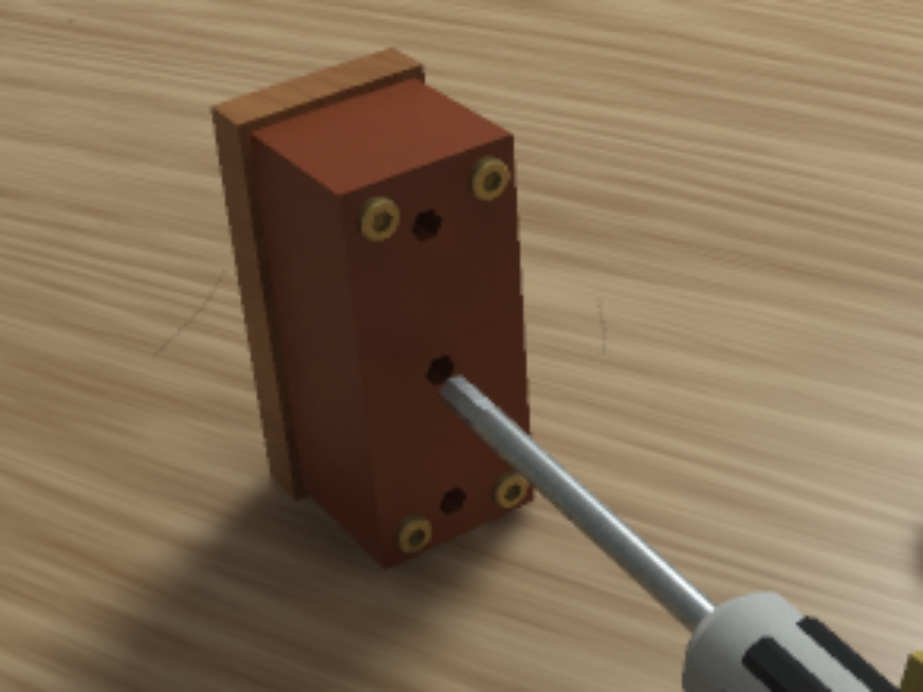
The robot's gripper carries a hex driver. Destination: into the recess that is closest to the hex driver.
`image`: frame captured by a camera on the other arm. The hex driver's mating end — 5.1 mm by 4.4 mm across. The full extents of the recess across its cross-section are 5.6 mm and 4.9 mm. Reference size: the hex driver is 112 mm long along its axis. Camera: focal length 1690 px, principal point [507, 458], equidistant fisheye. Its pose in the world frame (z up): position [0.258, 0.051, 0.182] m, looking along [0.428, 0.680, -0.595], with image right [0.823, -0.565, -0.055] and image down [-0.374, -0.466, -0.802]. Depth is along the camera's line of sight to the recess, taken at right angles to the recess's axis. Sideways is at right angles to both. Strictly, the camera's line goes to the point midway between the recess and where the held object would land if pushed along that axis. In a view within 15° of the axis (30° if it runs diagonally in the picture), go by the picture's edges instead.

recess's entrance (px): [440, 370]
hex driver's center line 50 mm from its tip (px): [652, 572]
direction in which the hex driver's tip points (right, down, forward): [-0.57, -0.52, 0.64]
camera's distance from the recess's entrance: 26.6 cm
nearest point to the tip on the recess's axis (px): [463, 388]
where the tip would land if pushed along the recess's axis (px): [429, 370]
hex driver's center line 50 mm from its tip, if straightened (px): [654, 552]
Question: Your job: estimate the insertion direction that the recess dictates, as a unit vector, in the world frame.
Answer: [0.00, 1.00, 0.00]
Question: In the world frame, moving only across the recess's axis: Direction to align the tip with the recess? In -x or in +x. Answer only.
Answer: +x
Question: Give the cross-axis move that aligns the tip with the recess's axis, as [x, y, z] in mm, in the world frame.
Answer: [2.1, 0.0, -0.9]
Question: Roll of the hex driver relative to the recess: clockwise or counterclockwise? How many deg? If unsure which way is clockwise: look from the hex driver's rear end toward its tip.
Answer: Hard to tell from this view: somewhere between 40 degrees clockwise and 9 degrees clockwise. A closer look or another angle would help.
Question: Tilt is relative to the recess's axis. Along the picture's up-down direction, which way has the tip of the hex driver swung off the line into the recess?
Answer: Upward
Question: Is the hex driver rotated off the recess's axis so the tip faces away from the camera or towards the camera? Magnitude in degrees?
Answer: towards, 3 degrees
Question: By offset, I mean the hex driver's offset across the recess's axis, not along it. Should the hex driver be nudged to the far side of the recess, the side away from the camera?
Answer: Yes
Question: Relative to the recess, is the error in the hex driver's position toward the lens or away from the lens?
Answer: Toward the lens
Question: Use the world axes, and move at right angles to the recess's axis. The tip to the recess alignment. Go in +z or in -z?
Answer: -z
